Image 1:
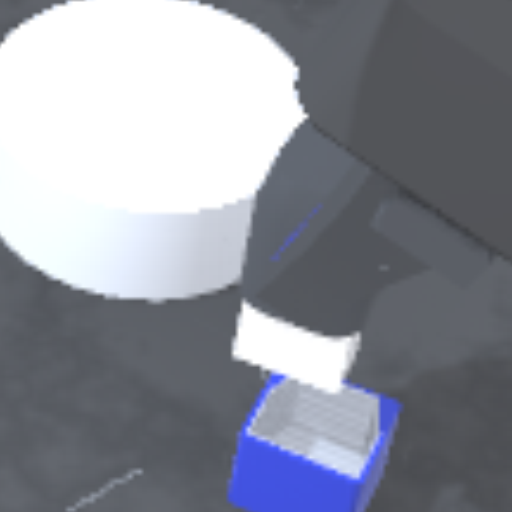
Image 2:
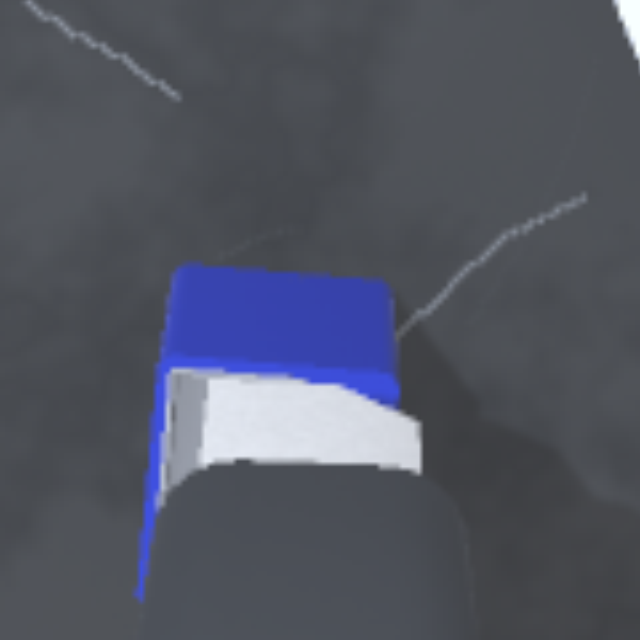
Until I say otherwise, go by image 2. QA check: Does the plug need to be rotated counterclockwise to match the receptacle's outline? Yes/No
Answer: No
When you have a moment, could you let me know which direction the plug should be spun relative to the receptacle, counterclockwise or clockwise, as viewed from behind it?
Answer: Clockwise
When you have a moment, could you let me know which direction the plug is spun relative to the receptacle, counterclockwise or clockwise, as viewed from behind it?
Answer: Counterclockwise
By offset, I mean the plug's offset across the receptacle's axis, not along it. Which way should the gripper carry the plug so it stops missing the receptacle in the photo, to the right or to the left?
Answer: It should carry it to the left.
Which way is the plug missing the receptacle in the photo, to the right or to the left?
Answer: It's missing it to the right.
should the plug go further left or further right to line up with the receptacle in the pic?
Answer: further left
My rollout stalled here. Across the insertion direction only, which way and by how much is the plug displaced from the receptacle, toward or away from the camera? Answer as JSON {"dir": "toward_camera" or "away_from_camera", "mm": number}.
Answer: {"dir": "toward_camera", "mm": 5.5}
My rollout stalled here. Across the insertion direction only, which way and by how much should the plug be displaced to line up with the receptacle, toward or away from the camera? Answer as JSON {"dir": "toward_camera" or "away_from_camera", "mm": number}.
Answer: {"dir": "away_from_camera", "mm": 5.5}
